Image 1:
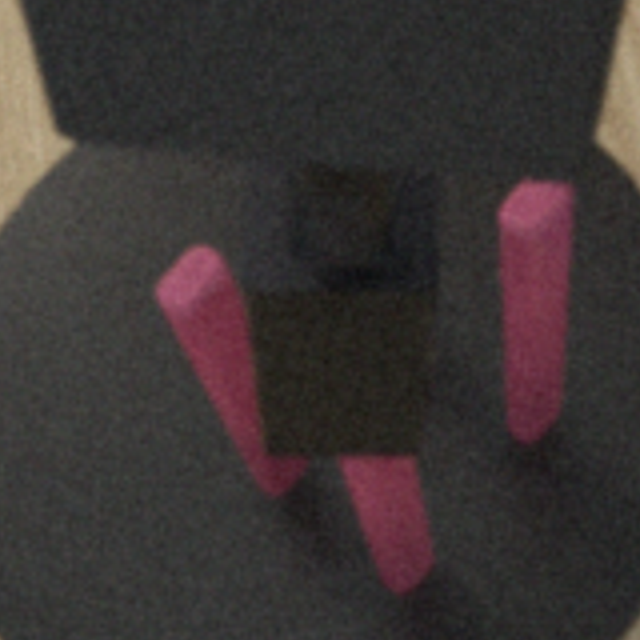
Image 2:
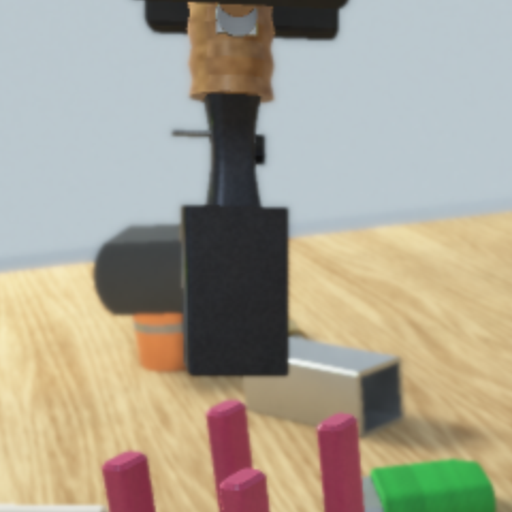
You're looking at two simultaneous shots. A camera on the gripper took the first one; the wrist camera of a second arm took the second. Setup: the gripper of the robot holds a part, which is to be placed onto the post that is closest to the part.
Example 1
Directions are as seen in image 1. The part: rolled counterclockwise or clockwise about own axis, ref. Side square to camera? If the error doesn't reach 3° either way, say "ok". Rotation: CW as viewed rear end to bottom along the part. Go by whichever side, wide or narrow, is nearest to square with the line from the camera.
ok
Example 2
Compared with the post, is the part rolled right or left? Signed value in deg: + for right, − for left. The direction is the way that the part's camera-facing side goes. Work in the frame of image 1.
40.6
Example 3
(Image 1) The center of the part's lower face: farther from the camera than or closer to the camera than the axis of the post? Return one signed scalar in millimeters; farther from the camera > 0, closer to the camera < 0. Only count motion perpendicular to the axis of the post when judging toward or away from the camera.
-4.8
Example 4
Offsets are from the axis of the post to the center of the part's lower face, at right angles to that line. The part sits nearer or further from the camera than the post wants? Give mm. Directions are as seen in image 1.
Nearer, 4.8 mm.
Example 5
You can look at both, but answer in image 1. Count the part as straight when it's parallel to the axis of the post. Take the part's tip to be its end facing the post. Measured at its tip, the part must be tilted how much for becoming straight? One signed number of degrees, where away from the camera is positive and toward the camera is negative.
+7.2°
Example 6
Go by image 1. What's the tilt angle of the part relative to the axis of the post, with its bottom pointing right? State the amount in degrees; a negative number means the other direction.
-9.0
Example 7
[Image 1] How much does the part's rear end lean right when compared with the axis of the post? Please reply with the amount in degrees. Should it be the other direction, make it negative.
9.0
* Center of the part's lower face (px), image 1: (344, 375)
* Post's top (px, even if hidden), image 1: (361, 405)
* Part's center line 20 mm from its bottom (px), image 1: (340, 200)
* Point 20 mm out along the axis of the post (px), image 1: (331, 300)
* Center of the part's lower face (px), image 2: (234, 369)
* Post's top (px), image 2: (242, 476)
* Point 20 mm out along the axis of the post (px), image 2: (224, 336)
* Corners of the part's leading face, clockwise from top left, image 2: (183, 363), (276, 363), (290, 376), (188, 376)
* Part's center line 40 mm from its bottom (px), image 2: (231, 41)
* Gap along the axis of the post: 16.7 mm
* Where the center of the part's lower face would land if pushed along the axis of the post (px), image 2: (249, 487)
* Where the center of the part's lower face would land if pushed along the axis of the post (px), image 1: (367, 454)
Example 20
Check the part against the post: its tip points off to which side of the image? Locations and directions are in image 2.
Left
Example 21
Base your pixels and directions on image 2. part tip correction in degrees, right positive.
6.3
